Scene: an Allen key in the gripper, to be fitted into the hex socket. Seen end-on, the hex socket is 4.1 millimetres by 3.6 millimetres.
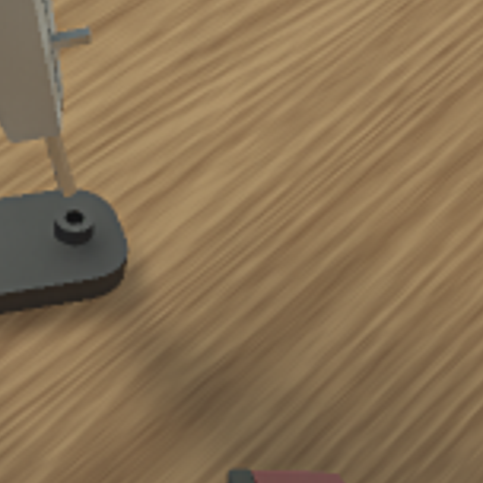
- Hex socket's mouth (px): [74, 217]
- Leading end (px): [68, 192]
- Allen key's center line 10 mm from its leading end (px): [56, 151]
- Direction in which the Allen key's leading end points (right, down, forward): [0.26, 0.73, 0.63]
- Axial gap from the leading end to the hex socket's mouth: 8.4 mm
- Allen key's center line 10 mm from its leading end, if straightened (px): [71, 153]
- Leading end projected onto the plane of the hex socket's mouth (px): [66, 223]

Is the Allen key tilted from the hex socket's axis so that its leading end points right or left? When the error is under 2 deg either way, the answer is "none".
Right

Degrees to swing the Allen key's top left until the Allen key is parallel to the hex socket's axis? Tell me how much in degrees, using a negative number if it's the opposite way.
-16.2

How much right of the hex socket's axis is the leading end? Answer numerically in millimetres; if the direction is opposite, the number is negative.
-1.5

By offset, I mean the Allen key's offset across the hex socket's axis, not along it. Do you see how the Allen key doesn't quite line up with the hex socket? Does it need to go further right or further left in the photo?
It needs to go further right.

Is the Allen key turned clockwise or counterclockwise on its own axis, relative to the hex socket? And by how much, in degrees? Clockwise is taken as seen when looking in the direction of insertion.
Unclear from this view: probably between 64.0 deg clockwise and 0.0 deg. A closer look or another angle would help.

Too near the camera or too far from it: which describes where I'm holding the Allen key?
Too near the camera.
